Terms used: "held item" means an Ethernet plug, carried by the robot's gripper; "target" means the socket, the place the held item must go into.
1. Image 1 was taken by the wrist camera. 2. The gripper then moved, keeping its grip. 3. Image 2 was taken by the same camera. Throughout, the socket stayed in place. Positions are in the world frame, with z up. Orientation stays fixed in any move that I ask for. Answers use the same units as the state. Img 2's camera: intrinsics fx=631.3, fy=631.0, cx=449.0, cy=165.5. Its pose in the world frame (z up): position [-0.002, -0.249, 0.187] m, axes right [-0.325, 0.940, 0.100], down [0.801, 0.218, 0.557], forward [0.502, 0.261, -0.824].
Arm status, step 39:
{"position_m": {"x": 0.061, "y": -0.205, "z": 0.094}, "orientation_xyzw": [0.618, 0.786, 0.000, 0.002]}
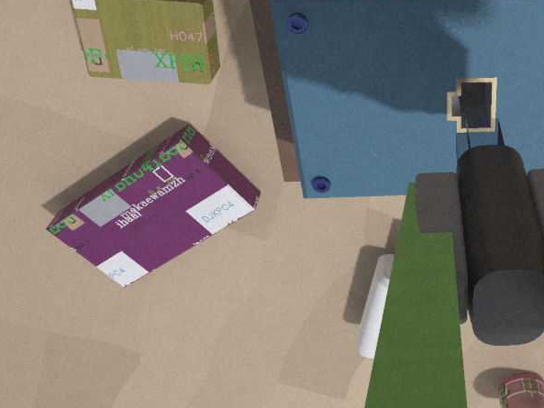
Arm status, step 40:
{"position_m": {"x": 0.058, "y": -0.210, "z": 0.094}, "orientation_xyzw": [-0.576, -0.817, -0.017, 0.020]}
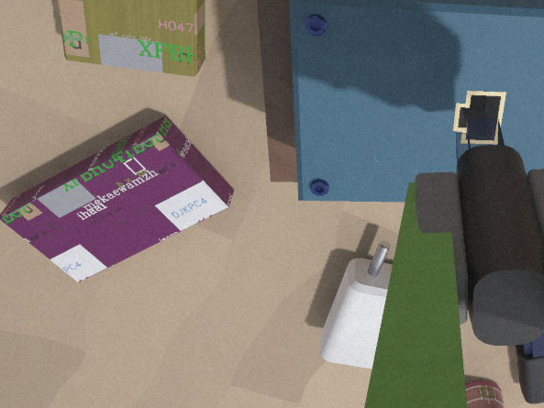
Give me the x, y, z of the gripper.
{"x": 0.058, "y": -0.210, "z": 0.094}

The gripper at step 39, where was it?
{"x": 0.061, "y": -0.205, "z": 0.094}
